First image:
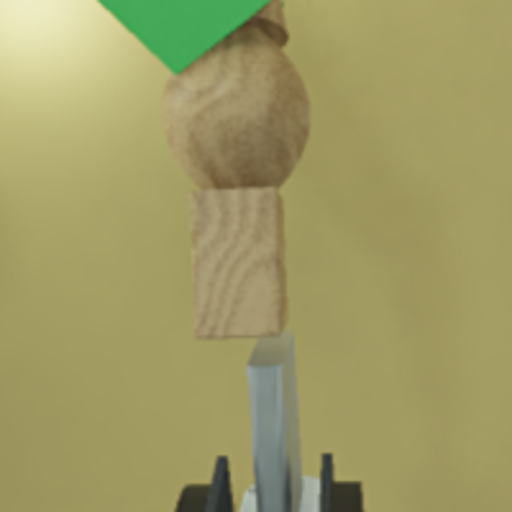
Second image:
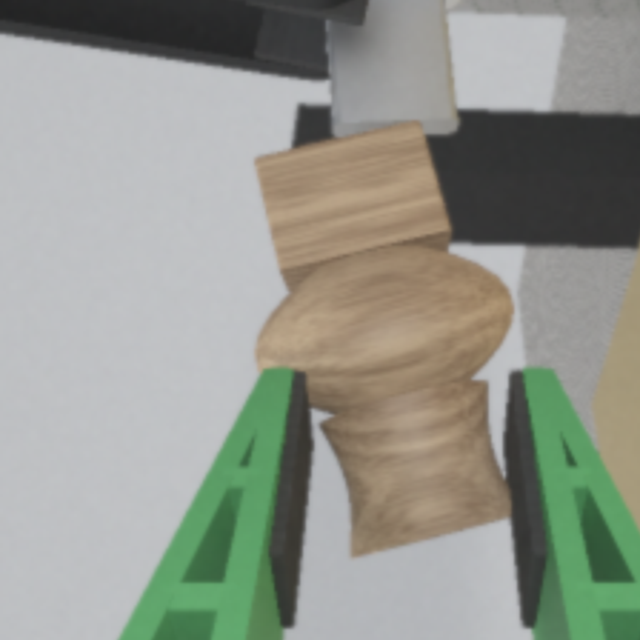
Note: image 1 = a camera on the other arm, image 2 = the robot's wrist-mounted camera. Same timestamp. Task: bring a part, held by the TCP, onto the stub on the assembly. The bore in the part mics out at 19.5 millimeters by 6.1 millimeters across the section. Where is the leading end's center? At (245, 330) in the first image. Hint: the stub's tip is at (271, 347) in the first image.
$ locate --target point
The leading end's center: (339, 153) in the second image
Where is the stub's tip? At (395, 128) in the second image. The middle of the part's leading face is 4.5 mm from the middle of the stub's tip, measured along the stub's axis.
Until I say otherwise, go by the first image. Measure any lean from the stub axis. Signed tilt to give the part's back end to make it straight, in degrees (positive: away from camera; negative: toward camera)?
-9.5°

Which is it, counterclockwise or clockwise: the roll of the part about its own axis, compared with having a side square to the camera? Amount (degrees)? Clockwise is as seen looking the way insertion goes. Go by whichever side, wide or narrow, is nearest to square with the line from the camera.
4.7° clockwise

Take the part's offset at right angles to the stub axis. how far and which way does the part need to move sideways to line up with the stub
3.1 mm right

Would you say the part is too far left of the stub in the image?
Yes

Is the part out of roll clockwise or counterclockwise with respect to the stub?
counterclockwise

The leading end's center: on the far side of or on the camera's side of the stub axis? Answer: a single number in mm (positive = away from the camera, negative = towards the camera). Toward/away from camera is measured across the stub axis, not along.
-8.1

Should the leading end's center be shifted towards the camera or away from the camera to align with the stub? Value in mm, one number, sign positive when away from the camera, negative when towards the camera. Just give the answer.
8.1

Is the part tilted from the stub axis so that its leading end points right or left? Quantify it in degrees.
1.5° left

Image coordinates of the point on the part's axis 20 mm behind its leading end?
(239, 169)

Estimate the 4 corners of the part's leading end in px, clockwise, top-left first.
(193, 340), (216, 324), (288, 321), (282, 336)

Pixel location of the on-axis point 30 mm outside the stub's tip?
(257, 121)

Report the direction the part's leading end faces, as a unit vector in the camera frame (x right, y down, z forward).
[0.04, 0.99, -0.12]

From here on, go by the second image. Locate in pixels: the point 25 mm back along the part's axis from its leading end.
(382, 319)

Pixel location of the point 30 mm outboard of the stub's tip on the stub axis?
(413, 327)

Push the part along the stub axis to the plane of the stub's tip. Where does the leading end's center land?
(337, 124)

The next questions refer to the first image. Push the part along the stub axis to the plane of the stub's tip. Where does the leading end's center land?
(248, 366)
